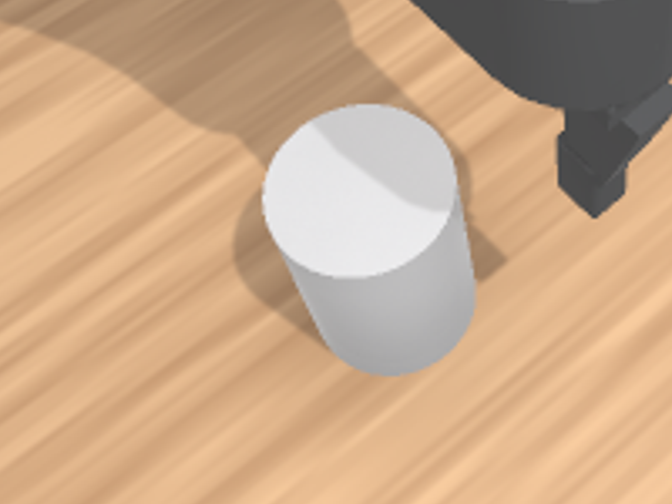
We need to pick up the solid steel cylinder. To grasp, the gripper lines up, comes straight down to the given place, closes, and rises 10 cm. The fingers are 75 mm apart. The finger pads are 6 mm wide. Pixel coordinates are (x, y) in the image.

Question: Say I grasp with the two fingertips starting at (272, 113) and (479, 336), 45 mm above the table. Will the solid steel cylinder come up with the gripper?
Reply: Yes.
